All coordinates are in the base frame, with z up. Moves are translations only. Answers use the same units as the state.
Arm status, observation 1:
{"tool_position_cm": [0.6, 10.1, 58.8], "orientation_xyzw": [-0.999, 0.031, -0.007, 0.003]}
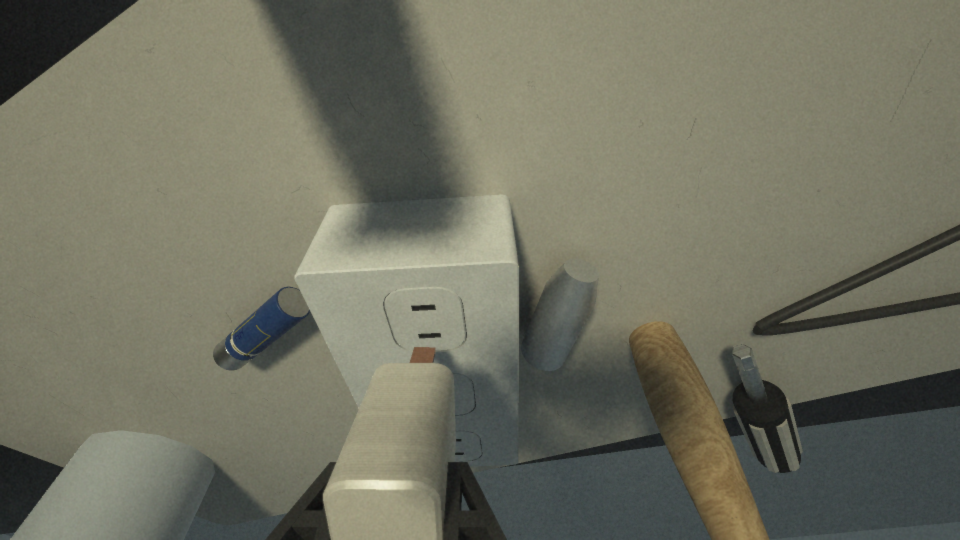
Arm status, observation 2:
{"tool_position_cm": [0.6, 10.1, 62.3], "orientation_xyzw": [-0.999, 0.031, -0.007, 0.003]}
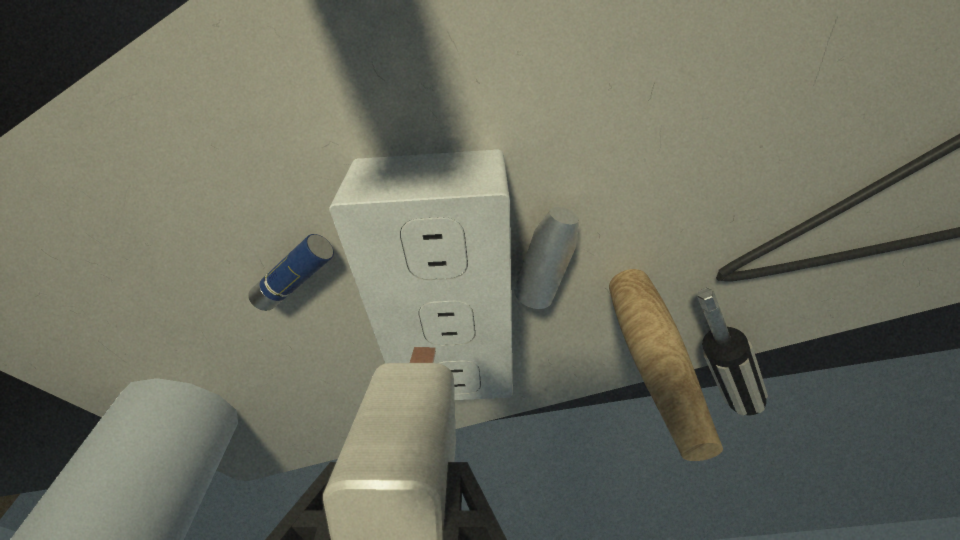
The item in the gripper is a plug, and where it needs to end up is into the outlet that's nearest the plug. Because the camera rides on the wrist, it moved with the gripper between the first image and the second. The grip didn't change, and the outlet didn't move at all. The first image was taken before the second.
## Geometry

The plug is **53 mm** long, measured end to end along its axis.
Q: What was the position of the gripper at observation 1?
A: [0.6, 10.1, 58.8]
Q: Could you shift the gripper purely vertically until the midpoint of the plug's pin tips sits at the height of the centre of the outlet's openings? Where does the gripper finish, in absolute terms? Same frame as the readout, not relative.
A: [0.6, 10.1, 57.8]
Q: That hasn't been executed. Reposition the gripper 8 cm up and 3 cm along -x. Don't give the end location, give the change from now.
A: [-3.0, 0.0, 8.0]
